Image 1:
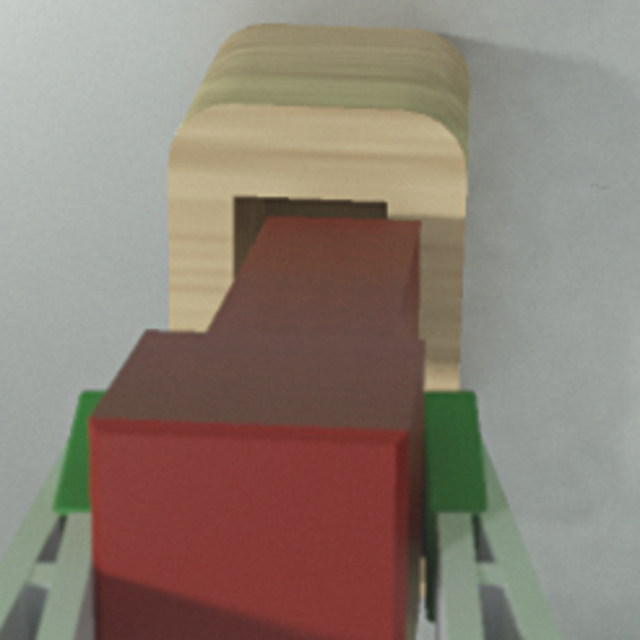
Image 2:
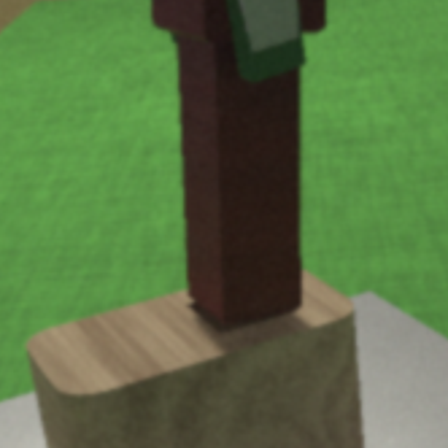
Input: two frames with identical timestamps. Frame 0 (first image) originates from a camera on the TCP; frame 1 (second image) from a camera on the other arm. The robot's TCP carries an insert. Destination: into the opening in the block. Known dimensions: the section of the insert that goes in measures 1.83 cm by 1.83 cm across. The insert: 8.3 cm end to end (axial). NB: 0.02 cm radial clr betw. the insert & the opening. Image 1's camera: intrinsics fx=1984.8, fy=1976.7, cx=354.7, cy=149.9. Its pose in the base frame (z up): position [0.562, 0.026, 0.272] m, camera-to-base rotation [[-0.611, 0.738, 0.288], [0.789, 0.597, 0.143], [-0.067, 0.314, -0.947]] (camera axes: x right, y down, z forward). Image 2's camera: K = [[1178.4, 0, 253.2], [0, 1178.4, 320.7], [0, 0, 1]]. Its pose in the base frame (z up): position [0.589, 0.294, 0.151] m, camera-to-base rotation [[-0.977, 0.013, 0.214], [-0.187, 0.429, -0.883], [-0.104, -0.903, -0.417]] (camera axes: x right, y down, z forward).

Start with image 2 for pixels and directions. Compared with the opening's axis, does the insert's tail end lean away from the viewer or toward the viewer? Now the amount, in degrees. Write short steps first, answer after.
If it were straight, the insert would be seen about 66° from end-on
It's seen about 70° from end-on
Its tail end leans 70 - 66 = 4° away from the viewer, so its leading end points toward the viewer
Answer: away, 4°

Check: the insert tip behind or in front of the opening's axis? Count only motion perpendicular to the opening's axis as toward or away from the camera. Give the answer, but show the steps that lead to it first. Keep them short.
Image 2: leading end at (243, 304), opening at (241, 307)
Image 1: leading end at (344, 289), opening at (309, 270)
Let g be the gap along the axis, d the offset away from image 2's camera, and s the offset to the right in image 2
s ≈ 0.6 mm
In image 2 it looks 0.5 mm out along the axis: 0.91 g + 0.41 d = 0.5
In image 1 it looks 4.7 mm across the axis (right is positive): -0.98 d + 0.19 s = 4.7
Solving: g = 2.7 mm, d = -4.7 mm
Answer: in front

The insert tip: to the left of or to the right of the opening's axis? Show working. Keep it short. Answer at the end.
Leading end at (243, 304), opening at (241, 307)
Gap along the axis ≈ 2.7 mm
Pushed straight in, it lands at (245, 315)
Its miss has a component of 2.8 px to the right
Scale that way ≈ 4.59 px/mm
Offset = 2.8 / 4.59 = 0.6 mm
Answer: right

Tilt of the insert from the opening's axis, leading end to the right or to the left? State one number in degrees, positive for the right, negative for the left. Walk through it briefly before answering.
Leading end at (243, 304)
30 mm back along its center line: (240, 167)
If it were straight, that would be at (228, 171)
The difference has a component of 12.7 px to the right
At about 4.88 px/mm, that's 12.7 / 4.88 = 2.6 mm
Its tail end leans asin(2.6 / 30) = 5° that way, so its leading end points to the left
Answer: -5
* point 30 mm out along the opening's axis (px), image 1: (284, 373)
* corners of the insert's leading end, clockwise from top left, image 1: (275, 220), (414, 225), (412, 357), (275, 352)
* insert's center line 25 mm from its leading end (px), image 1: (322, 353)
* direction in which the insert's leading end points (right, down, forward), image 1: [0.09, -0.21, 0.97]
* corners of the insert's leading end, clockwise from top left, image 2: (192, 299), (260, 287), (296, 309), (225, 323)
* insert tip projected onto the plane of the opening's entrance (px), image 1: (346, 281)
